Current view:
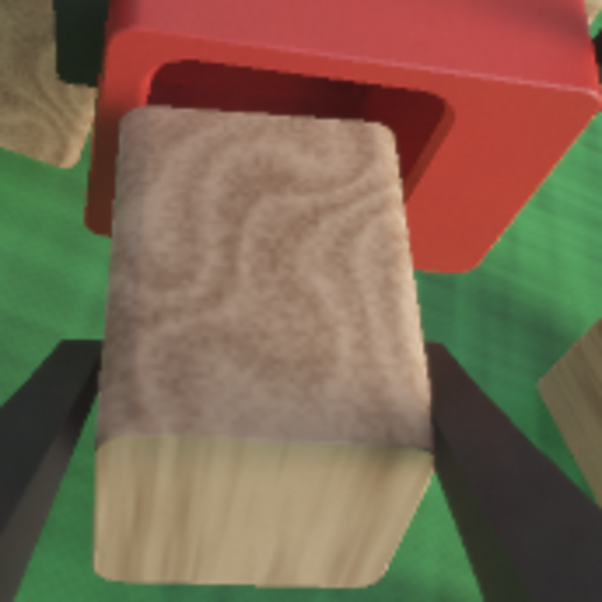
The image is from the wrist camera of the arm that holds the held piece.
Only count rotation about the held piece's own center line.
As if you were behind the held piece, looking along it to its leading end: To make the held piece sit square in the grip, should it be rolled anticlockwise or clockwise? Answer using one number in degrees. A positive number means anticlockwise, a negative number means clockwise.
6
